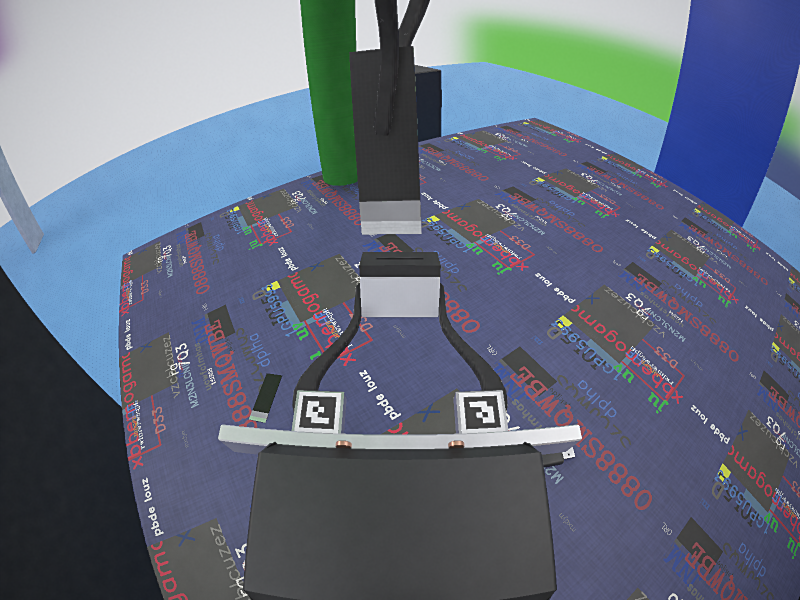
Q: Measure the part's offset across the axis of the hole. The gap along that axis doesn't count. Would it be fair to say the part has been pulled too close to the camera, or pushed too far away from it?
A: pulled

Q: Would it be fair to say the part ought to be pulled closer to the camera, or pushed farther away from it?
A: pushed

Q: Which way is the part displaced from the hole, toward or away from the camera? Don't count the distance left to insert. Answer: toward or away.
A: toward

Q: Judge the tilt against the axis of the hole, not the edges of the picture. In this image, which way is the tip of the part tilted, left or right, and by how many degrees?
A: Right, 2.8 degrees

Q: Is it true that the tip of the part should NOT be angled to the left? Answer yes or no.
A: no

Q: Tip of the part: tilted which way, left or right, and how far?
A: 2.8° to the right

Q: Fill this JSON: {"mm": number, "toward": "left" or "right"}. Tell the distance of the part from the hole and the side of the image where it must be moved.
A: {"mm": 2.9, "toward": "right"}
